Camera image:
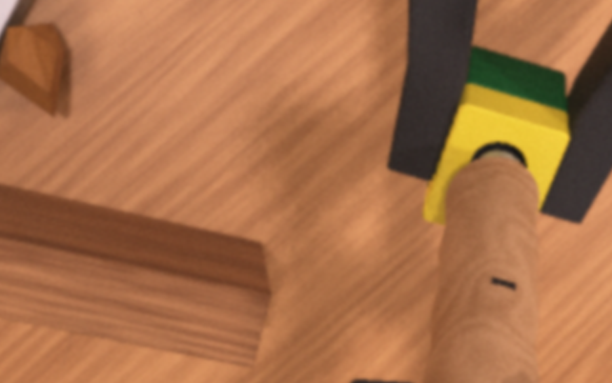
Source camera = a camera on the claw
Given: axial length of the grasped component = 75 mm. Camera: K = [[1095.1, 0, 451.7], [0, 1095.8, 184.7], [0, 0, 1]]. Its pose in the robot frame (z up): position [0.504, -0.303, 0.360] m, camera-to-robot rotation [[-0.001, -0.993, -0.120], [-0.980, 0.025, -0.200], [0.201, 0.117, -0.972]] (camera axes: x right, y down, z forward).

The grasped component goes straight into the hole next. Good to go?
Yes. It's lined up and straight, so push it straight in.
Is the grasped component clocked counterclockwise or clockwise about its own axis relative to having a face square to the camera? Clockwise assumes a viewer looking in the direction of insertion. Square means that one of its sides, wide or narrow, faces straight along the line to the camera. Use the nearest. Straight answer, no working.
clockwise
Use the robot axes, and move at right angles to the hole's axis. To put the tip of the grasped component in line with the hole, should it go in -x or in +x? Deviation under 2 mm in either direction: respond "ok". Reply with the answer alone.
ok
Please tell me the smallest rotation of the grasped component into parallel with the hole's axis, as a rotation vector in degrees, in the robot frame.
[0, 0, 0]
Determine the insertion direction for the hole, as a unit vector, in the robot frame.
[0.45, -0.25, -0.86]
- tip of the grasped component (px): [493, 180]
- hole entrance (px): [493, 179]
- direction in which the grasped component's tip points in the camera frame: [0.06, -0.56, 0.83]
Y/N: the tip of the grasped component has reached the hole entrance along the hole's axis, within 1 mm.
yes
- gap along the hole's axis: 0 mm
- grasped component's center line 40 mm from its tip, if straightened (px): [483, 330]
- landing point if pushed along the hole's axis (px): [493, 180]
